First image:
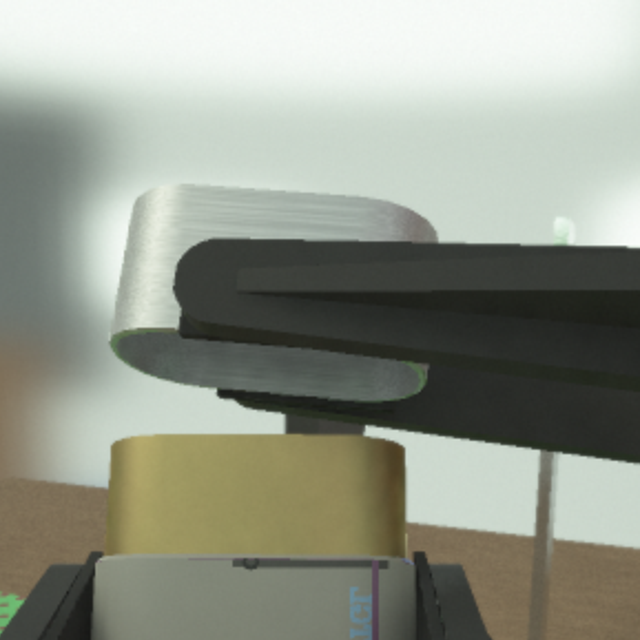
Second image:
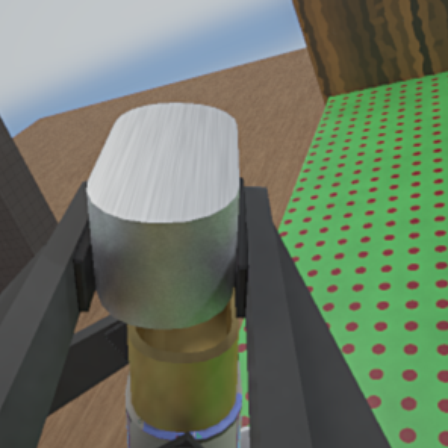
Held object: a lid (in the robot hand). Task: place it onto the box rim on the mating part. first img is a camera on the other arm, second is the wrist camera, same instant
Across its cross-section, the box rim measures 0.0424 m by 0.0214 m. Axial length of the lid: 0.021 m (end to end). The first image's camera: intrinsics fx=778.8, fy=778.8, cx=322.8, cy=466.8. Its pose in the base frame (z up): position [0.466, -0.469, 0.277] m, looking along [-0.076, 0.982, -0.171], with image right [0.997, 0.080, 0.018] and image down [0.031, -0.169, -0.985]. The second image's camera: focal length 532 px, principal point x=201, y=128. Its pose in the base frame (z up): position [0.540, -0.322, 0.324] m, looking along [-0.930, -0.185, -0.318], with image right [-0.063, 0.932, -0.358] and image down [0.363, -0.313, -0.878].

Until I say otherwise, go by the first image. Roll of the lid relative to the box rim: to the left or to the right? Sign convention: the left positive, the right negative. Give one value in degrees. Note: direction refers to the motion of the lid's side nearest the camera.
2

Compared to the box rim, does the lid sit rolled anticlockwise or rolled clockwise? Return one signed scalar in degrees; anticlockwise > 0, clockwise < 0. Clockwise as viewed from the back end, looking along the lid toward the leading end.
-2

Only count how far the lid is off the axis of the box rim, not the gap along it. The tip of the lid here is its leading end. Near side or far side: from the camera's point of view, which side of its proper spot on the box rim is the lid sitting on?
Near side

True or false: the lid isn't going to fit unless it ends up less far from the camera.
False

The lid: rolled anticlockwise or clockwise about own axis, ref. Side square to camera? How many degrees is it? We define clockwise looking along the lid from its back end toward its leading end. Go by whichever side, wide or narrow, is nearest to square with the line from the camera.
9° clockwise

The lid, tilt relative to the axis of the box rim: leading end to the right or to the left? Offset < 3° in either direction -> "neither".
Left
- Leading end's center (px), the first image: x=268, y=369
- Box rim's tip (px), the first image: x=259, y=452
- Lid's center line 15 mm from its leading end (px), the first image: x=280, y=274
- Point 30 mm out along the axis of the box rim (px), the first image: x=264, y=261
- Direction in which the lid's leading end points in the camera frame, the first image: [-0.11, 0.97, -0.20]
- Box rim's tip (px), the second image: x=185, y=289
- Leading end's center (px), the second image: x=172, y=243
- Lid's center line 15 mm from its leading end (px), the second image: x=170, y=179
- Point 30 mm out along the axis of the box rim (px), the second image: x=184, y=158
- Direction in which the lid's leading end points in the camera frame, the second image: [-0.01, 0.91, 0.42]
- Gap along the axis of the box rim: 12 mm
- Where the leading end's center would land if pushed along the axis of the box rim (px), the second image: x=172, y=292
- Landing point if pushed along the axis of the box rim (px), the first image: x=266, y=448
